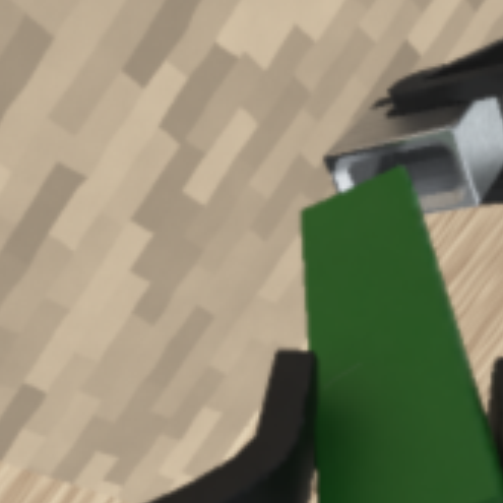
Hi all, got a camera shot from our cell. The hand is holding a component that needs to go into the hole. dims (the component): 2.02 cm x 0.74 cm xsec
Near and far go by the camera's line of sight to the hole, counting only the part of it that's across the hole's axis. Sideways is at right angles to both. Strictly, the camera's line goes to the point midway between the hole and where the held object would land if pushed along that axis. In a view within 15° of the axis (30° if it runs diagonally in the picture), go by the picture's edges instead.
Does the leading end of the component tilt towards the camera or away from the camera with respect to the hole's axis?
away
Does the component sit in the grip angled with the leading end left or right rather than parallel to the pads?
left
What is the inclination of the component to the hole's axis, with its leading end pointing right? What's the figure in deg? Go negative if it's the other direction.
-19
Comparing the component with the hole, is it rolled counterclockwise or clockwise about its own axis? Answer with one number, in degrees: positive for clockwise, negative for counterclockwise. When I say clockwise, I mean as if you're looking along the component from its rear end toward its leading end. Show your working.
Across its leading end, its midline runs from (311, 224) to (406, 182)
Matched to the hole, that would run from (311, 223) to (406, 183)
So it's rolled about 1° counterclockwise
Answer: -1
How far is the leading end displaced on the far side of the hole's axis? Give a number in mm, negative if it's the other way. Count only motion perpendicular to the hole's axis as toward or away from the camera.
-0.6
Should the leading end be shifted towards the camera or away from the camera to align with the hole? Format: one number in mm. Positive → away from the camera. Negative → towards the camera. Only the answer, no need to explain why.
+0.6
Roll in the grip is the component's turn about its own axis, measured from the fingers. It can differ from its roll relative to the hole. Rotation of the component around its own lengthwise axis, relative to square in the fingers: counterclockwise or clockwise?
counterclockwise
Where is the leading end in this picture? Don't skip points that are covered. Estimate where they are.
(358, 203)
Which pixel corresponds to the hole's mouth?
(398, 181)
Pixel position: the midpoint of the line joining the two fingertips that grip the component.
(403, 394)
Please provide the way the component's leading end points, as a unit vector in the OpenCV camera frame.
[-0.11, -0.61, 0.79]
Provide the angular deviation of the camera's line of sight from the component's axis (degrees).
24
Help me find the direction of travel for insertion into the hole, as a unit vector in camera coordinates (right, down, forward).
[0.39, -0.64, 0.66]
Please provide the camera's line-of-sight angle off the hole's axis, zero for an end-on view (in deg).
36
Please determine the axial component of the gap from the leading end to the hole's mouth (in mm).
13.4
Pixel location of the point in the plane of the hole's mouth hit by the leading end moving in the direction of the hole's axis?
(388, 168)
